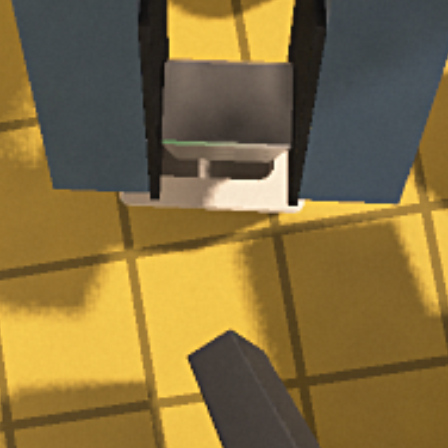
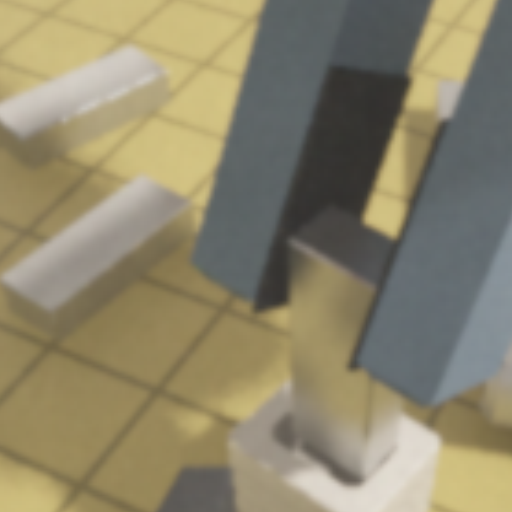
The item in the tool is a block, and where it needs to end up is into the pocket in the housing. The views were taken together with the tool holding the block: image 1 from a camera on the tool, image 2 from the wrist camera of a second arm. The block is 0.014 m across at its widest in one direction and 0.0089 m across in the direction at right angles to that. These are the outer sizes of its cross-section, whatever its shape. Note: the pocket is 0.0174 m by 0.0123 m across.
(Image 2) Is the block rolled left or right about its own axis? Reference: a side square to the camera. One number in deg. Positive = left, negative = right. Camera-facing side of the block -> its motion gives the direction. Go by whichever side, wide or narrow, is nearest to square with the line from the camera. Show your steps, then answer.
Across its lower end, its midline runs from [309, 415] to [382, 462]
Square to the camera, that would run from [298, 436] to [391, 440]
So it's rolled about 36° left
Answer: 36
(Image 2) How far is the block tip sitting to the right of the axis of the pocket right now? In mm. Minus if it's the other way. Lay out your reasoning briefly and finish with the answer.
Lower end at [344, 438], pocket at [334, 438]
Gap along the axis ≈ 0.2 mm
Pushed straight in, it lands at [344, 439]
Its miss has a component of 10.7 px right
Scale that way ≈ 6.6 px/mm
Offset = 10.7 / 6.6 = 1.6 mm
Answer: 1.6
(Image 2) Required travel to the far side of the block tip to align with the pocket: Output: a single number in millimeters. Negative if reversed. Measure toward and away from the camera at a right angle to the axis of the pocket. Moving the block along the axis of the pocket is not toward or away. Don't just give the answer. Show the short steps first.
Lower end at [344, 438], pocket at [334, 438]
Gap along the axis ≈ 0.2 mm
Pushed straight in, it lands at [344, 439]
Its miss has a component of 0.7 px to the near side
Scale that way ≈ 5.26 px/mm
Offset = 0.7 / 5.26 = 0.1 mm
Answer: 0.1
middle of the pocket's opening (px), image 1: [213, 134]
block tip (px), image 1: [223, 128]
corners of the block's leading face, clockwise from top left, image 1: [174, 95], [274, 99], [272, 162], [172, 158]
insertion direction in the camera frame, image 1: [0.09, 0.10, 0.99]
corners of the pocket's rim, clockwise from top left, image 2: [264, 434], [315, 386], [404, 441], [355, 494]
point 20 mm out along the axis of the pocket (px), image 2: [337, 349]
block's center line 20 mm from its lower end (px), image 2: [349, 349]
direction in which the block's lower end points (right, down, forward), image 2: [-0.04, 0.61, 0.79]
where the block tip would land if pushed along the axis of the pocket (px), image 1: [223, 129]
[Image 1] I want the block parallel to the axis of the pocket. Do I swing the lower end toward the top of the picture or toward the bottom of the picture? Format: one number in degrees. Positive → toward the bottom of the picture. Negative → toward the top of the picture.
0
